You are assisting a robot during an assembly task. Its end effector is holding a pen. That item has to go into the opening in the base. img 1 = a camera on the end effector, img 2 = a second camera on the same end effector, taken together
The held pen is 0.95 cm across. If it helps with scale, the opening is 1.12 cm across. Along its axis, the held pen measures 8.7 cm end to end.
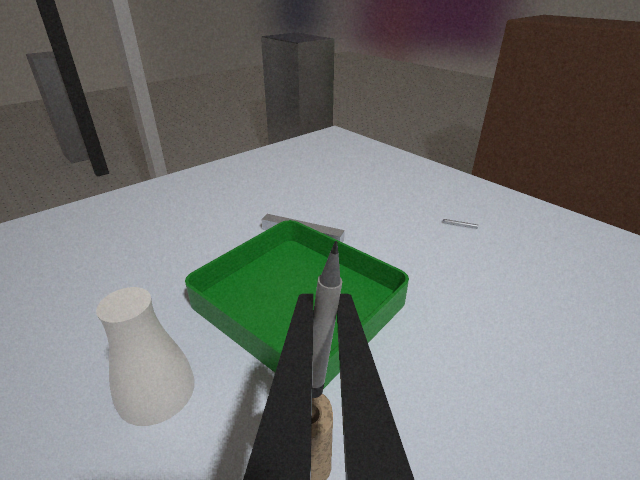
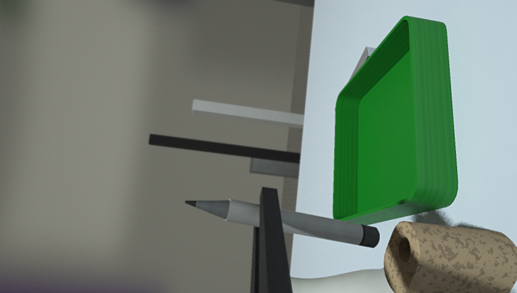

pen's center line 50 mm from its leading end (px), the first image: (324, 315)
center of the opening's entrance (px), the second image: (402, 249)
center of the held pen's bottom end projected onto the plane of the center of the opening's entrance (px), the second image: (401, 240)
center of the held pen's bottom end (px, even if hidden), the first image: (313, 390)
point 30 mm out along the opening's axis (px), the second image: (339, 243)
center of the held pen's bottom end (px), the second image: (375, 237)
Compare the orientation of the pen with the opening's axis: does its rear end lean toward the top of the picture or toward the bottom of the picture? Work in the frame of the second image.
up
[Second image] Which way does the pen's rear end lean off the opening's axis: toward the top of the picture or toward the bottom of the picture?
up
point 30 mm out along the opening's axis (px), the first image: (307, 373)
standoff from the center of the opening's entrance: 13 mm
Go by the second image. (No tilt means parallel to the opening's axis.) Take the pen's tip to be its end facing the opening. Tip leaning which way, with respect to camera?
Away from the camera.
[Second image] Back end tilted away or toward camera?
toward
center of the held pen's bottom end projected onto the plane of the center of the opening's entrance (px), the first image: (313, 406)
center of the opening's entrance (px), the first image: (308, 412)
